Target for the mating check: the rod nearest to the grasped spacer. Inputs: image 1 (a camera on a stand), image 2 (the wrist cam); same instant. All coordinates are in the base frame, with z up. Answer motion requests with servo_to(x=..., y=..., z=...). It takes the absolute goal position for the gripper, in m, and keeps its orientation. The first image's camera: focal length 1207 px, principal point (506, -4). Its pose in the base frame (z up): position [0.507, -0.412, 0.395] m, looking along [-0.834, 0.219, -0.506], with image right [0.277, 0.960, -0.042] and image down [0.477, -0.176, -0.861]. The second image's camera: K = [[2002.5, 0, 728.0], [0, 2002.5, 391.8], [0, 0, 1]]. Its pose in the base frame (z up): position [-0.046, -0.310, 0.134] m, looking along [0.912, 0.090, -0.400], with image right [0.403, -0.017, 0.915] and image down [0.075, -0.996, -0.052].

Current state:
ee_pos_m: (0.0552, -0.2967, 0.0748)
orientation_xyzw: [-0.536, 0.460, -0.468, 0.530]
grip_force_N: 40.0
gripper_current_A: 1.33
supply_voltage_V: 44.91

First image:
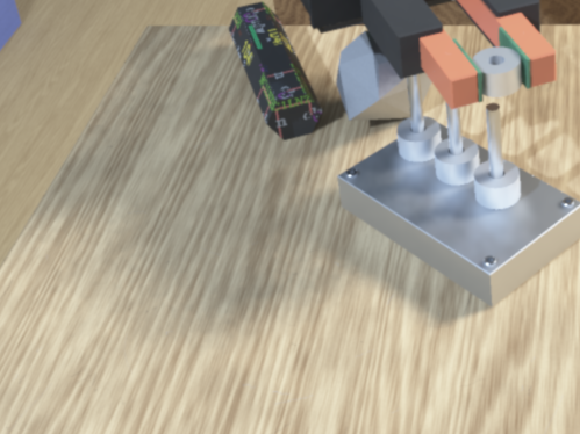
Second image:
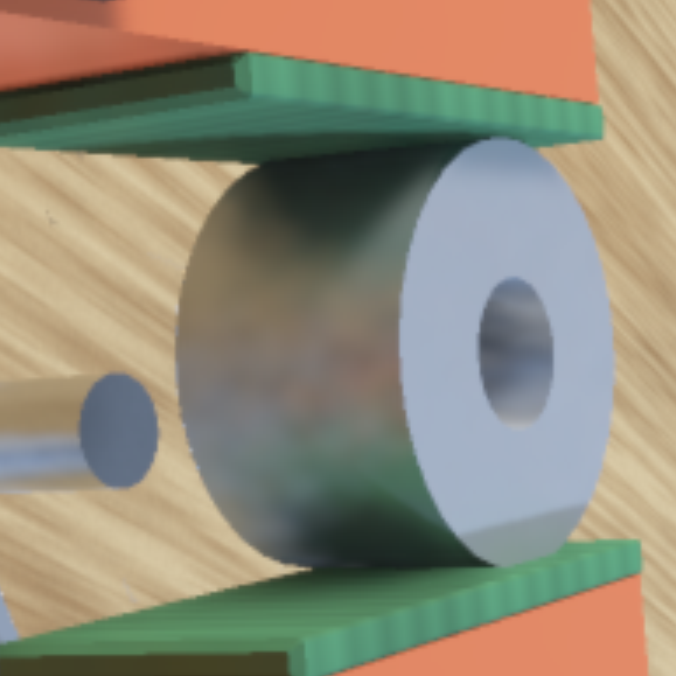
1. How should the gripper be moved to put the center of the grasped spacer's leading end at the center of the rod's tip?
servo_to(x=0.0551, y=-0.3000, z=0.0619)
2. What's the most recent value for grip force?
40.0 N
